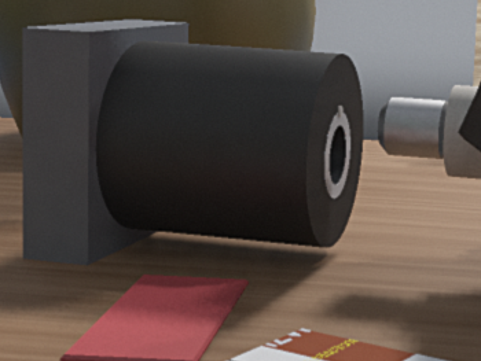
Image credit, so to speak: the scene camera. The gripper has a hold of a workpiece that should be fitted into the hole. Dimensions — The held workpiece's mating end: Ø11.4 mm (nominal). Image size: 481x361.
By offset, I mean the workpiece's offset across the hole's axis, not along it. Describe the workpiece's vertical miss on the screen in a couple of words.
Too far up
